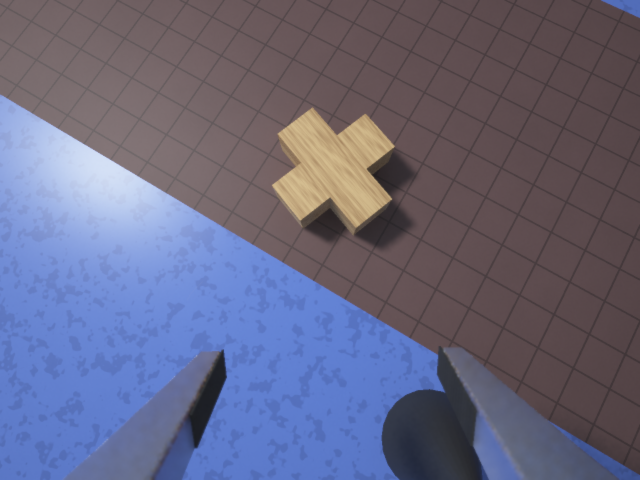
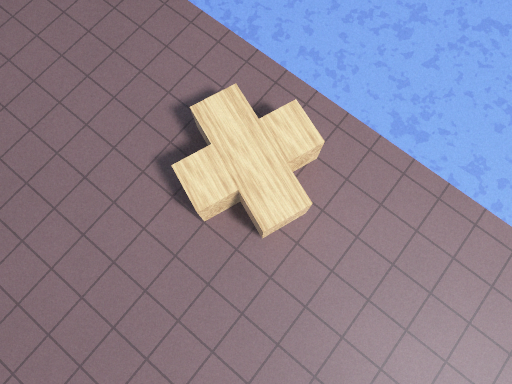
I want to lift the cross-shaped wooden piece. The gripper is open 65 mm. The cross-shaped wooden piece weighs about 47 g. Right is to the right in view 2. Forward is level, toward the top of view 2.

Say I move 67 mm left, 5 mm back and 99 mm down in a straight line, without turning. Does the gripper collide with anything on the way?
No
